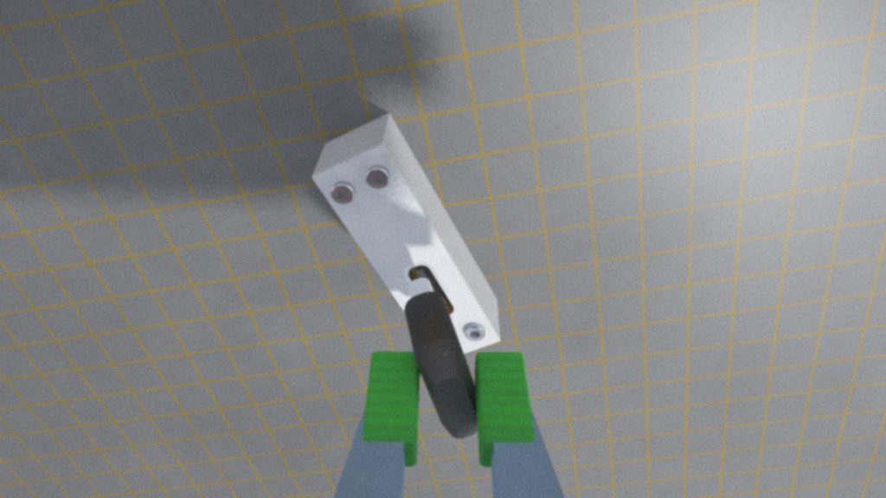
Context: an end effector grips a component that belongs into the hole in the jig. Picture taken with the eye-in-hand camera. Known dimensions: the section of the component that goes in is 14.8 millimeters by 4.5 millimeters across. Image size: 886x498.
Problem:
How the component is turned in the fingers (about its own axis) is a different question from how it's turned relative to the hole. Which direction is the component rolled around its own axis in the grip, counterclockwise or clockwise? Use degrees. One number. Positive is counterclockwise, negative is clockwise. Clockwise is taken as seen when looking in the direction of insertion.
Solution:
18

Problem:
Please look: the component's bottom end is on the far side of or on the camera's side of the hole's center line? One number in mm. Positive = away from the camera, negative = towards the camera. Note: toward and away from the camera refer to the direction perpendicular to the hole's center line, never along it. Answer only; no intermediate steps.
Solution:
-3

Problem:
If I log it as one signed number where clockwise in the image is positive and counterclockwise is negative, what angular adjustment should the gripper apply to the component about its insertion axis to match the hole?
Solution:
-10°

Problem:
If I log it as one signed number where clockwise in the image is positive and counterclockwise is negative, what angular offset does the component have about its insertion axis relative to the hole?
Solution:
10°

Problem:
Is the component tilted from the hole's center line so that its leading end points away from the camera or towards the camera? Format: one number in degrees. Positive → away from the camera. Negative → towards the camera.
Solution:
8

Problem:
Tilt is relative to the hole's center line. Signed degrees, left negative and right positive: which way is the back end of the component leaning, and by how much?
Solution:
+11°

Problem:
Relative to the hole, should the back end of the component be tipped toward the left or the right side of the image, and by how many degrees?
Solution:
Toward the left side, 11 degrees

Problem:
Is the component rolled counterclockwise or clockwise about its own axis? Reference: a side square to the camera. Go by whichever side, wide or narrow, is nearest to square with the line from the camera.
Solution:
Counterclockwise

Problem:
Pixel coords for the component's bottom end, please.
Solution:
[427, 307]

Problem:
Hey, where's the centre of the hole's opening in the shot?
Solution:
[431, 291]

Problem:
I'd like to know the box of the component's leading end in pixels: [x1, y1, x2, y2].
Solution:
[408, 277, 446, 335]

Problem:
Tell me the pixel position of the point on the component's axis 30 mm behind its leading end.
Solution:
[454, 401]

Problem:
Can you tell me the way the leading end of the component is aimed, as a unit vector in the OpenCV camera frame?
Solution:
[-0.17, -0.45, 0.88]

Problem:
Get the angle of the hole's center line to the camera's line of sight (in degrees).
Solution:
38 degrees

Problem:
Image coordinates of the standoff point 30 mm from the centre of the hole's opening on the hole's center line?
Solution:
[425, 392]

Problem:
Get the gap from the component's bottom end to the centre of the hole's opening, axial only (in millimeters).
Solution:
9 mm

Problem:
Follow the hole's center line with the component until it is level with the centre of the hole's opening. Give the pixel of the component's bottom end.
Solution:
[429, 281]

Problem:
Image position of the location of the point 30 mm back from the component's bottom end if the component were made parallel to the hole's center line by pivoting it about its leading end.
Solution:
[420, 419]

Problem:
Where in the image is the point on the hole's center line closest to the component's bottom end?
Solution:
[430, 317]
